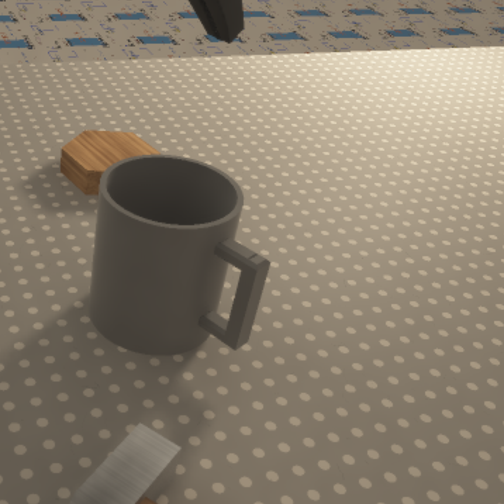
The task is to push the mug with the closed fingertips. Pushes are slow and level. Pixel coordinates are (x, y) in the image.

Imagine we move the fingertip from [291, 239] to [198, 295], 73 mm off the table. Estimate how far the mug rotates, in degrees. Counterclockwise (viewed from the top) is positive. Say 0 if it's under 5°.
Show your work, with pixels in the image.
In the image, it goes mostly left.
The center of mass is at [166, 268]. Projected to the push's height, it's at [174, 219].
The push's line passes below the center of mass.
Pushing left, below the center of mass, turns it clockwise.
Answer: -46
